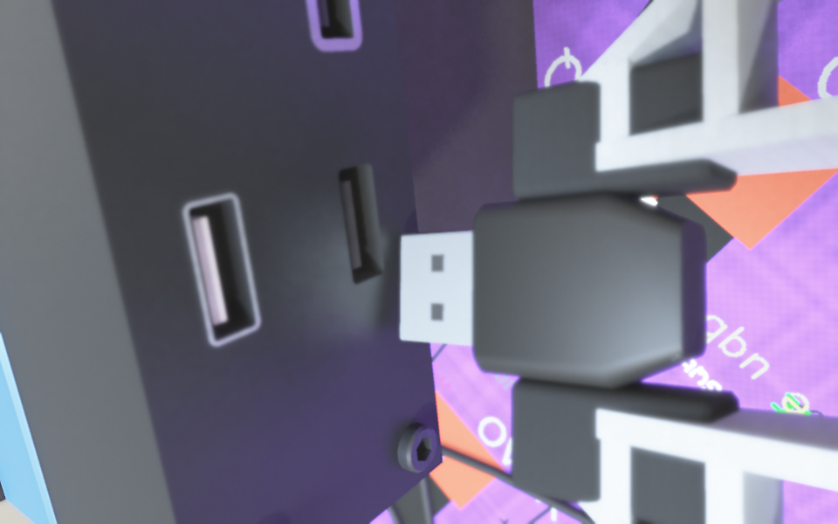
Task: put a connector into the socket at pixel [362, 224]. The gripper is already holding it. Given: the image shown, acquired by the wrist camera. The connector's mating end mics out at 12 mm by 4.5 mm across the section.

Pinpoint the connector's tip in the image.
(412, 287)
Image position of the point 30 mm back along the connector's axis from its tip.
(670, 289)
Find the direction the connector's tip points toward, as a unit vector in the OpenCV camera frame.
[-0.75, 0.02, 0.67]
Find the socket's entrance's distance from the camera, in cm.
7.1 cm
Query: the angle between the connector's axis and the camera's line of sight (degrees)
48°
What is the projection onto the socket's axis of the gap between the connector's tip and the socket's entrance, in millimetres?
2 mm
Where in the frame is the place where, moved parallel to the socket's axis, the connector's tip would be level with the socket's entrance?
(401, 285)
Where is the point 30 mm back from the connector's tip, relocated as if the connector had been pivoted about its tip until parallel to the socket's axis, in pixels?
(674, 326)
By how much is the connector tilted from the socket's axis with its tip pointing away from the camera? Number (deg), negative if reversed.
3
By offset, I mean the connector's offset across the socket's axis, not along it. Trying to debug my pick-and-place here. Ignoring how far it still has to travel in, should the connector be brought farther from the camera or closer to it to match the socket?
Closer
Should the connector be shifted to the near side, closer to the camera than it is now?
Yes
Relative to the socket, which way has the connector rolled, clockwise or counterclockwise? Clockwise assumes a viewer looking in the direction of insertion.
Clockwise
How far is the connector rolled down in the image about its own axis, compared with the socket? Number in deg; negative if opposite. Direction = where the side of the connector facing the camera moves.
-18
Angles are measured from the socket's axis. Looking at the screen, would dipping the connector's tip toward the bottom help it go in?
No
